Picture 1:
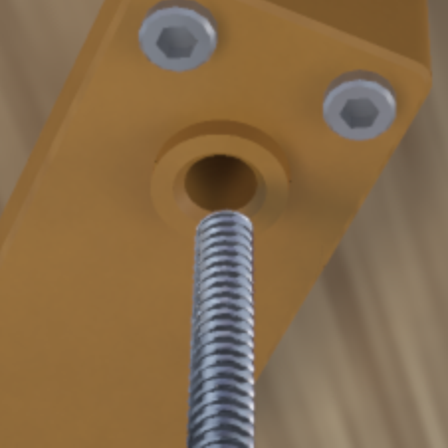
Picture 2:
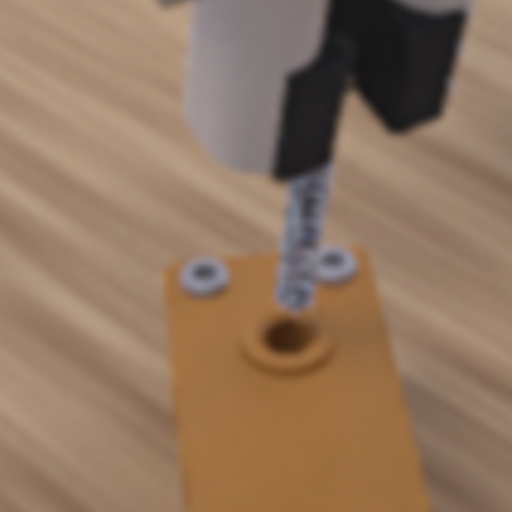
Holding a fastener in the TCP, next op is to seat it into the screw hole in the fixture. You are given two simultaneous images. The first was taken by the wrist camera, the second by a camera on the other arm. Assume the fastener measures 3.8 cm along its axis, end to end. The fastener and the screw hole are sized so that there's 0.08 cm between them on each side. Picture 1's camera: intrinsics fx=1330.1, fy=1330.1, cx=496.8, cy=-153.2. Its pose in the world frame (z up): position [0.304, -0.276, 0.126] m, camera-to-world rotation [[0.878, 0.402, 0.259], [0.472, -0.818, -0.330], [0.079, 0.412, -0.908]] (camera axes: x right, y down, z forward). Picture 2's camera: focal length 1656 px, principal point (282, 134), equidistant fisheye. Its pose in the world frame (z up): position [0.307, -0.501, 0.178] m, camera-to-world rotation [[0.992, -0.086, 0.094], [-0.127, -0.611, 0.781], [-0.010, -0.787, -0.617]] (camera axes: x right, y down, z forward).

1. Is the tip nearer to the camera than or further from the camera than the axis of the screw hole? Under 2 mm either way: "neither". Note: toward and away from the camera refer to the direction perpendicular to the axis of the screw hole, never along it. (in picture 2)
neither
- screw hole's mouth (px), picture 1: (219, 190)
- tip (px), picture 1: (224, 229)
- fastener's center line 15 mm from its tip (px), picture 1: (222, 368)
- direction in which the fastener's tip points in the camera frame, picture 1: [-0.16, -0.46, 0.87]
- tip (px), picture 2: (293, 299)
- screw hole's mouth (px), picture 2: (287, 332)
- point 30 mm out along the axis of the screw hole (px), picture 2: (285, 148)
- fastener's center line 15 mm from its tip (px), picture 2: (306, 209)
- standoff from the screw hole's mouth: 5.3 mm
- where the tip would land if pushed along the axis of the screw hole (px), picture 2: (294, 329)
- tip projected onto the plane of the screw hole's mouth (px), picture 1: (231, 189)
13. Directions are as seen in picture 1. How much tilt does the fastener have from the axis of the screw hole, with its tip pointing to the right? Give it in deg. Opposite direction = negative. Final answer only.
-6
